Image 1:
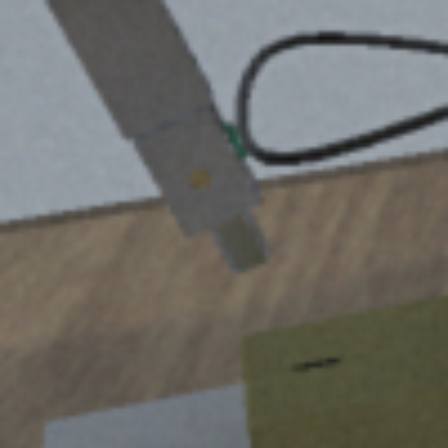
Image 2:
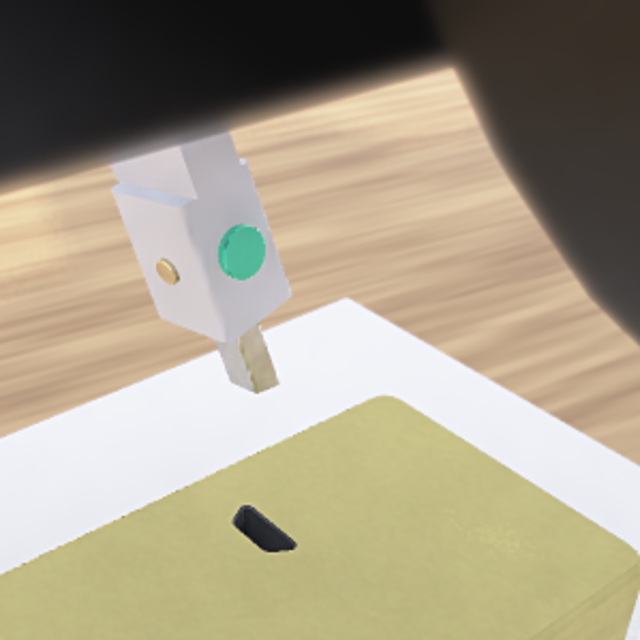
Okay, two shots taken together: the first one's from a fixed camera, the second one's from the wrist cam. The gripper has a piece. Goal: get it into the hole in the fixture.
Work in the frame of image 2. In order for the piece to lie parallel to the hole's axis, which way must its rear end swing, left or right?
right
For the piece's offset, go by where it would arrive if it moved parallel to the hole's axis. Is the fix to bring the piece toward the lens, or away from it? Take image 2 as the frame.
Toward the lens, 4 mm.
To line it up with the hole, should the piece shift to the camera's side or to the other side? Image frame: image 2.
the camera's side
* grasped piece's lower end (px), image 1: (252, 264)
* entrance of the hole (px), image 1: (316, 364)
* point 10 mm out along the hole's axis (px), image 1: (297, 281)
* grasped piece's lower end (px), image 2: (251, 382)
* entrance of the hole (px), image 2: (260, 530)
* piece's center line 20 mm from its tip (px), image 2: (182, 188)
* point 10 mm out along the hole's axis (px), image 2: (272, 440)
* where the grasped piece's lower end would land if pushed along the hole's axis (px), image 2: (237, 494)
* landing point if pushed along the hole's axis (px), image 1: (276, 369)
